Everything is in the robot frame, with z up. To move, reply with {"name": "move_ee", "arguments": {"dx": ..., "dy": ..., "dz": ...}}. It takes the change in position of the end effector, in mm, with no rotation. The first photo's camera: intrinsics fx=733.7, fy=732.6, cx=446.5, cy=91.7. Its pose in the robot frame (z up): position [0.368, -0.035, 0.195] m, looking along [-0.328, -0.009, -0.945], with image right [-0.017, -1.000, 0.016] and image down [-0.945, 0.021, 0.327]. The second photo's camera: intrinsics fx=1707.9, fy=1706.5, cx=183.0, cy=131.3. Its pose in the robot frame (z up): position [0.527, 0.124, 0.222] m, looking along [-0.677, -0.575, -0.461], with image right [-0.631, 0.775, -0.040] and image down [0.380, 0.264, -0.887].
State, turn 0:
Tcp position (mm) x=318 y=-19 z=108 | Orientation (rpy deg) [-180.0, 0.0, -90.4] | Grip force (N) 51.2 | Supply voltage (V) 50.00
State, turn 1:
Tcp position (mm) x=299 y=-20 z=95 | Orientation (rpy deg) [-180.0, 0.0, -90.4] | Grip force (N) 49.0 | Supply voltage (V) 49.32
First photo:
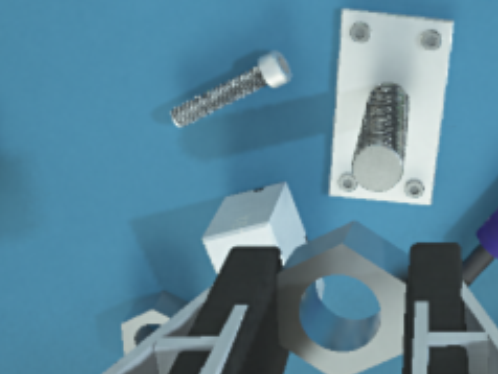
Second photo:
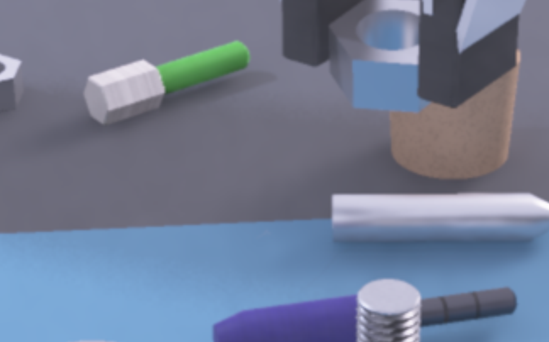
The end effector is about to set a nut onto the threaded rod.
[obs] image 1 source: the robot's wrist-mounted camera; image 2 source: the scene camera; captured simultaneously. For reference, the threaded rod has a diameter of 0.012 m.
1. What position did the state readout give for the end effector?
x=299 y=-20 z=95

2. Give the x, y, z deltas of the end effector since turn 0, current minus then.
x=-19 y=-1 z=-13

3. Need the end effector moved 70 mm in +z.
{"name": "move_ee", "arguments": {"dx": 0, "dy": 0, "dz": 70}}

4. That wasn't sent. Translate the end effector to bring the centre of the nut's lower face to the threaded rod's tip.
{"name": "move_ee", "arguments": {"dx": -1, "dy": 0, "dz": -45}}
